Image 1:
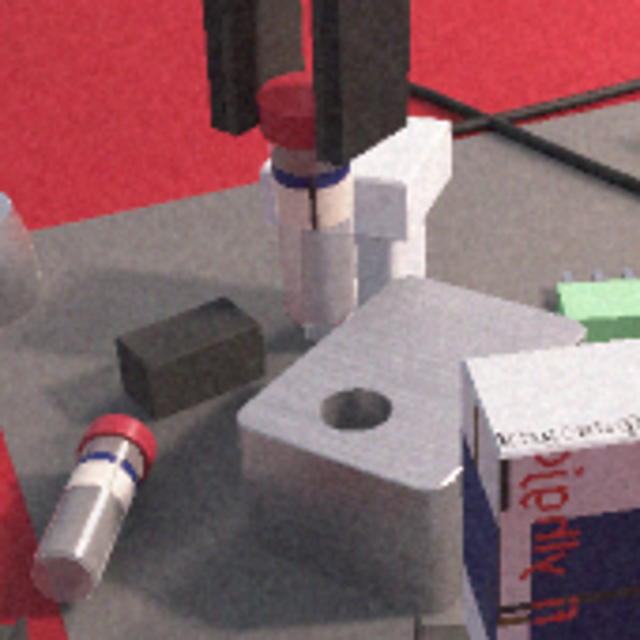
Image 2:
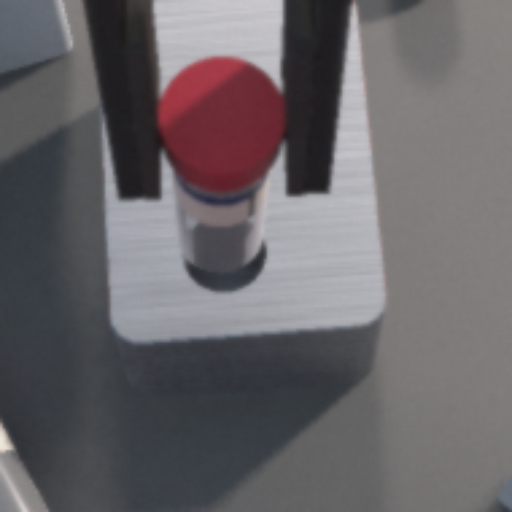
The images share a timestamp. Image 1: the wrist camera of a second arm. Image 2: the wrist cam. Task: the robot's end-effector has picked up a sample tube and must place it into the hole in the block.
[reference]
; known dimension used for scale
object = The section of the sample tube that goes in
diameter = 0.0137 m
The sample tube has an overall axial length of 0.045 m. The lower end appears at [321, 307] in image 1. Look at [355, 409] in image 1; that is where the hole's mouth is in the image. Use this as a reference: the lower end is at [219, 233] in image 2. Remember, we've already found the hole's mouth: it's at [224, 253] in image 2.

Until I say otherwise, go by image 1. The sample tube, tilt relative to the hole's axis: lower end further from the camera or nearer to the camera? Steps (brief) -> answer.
If it were straight, the sample tube would be seen about 59° from end-on
It's seen about 54° from end-on
Its upper end leans 59 - 54 = 5° nearer to the camera, so its lower end points further from the camera
=> further
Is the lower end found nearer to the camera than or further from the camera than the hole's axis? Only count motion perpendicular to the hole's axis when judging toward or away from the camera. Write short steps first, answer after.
Image 1: lower end at [321, 307], hole at [355, 409]
Image 2: lower end at [219, 233], hole at [224, 253]
Let g be the gap along the axis, d the offset away from image 1's camera, and s the offset to the right in image 1
s ≈ -5.3 mm
In image 1 it looks 19.3 mm out along the axis: 0.82 g + 0.58 d + 0.01 s = 19.3
In image 2 it looks -0.4 mm across the axis (right is positive): -0.56 d + 0.83 s = -0.4
Solving: g = 28.7 mm, d = -7.1 mm
=> nearer
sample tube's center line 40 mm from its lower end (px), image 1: [307, 117]
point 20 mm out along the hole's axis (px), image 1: [350, 325]
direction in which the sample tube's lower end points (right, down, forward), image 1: [0.04, 0.81, 0.58]
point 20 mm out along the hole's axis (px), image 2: [219, 205]
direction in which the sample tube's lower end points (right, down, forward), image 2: [0.00, 0.23, 0.97]
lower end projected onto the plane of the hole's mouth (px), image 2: [226, 299]
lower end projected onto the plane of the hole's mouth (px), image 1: [330, 432]
